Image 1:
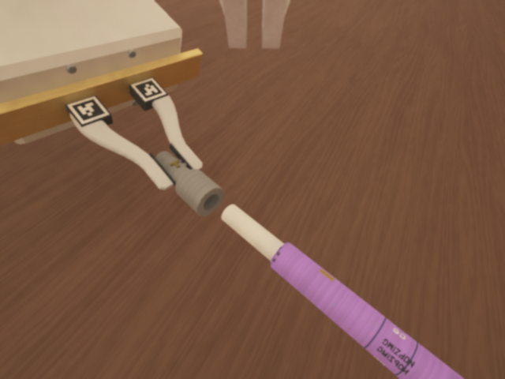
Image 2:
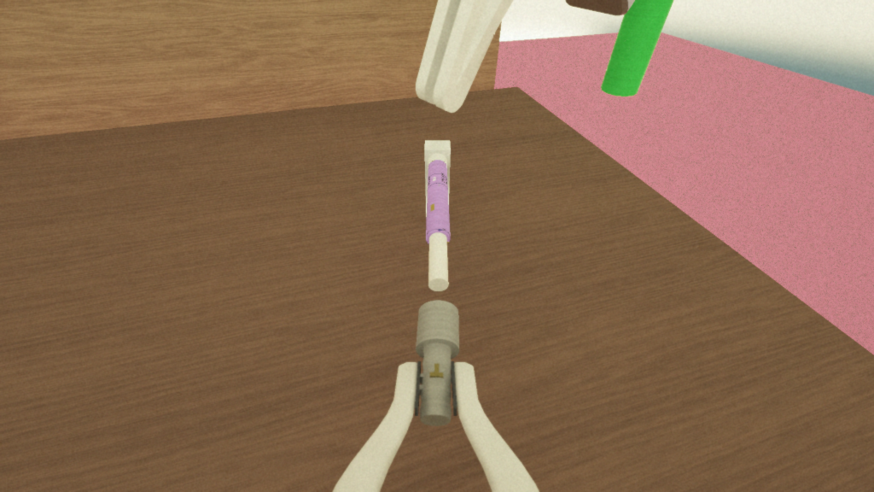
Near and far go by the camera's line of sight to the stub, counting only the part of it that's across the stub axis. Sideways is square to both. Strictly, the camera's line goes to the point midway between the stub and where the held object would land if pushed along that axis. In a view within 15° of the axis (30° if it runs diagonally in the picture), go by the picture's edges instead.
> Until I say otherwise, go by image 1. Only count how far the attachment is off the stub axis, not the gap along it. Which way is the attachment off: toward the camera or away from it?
Away from the camera, 2.9 mm.

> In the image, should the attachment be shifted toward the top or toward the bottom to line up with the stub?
Toward the top
